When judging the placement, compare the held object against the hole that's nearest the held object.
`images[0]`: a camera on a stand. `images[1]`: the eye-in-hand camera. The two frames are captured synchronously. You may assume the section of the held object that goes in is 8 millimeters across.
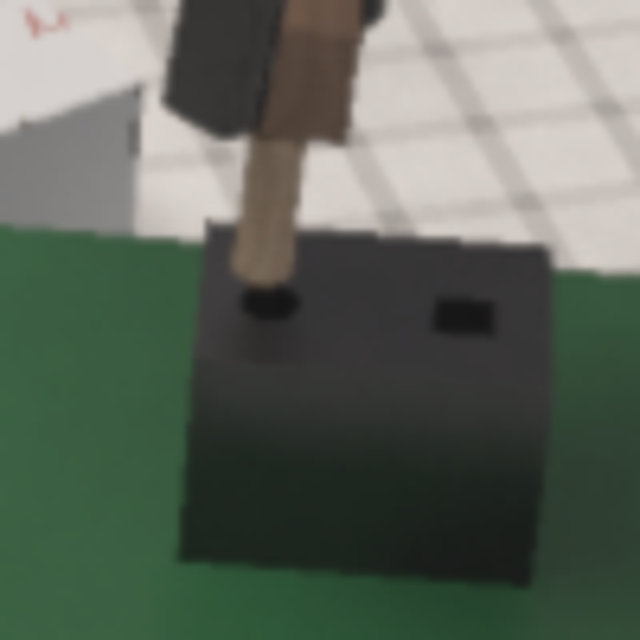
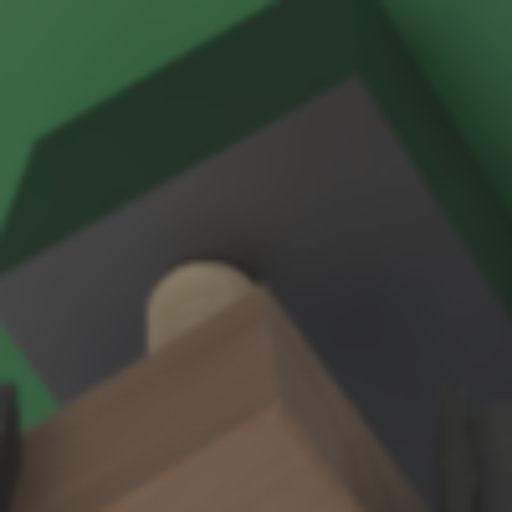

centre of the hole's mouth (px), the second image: [209, 309]
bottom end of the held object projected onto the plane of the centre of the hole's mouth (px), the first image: [259, 298]
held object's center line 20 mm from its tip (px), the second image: [216, 434]
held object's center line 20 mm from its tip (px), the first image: [277, 144]
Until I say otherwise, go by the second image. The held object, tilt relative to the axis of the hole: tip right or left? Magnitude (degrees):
left, 5 degrees
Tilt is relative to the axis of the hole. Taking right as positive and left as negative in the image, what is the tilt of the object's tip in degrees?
-5°
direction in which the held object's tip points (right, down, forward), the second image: [-0.10, -0.20, 0.97]
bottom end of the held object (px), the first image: [261, 273]
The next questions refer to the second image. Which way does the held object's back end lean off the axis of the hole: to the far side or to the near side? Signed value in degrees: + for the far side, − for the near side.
-1
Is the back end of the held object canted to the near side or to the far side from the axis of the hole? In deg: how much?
near side, 1 degree
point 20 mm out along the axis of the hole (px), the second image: [194, 433]
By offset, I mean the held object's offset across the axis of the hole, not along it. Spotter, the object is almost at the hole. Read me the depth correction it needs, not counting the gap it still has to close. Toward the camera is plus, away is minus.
-1.6 mm
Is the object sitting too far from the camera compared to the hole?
No
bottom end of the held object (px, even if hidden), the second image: [205, 311]
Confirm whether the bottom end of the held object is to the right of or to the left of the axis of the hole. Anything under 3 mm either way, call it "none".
none
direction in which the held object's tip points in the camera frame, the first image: [-0.12, 0.94, 0.32]
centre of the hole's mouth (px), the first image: [269, 302]
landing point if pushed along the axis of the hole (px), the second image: [208, 289]
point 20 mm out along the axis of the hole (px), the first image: [279, 179]
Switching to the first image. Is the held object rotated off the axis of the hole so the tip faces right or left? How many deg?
left, 2 degrees
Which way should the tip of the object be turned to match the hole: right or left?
Right
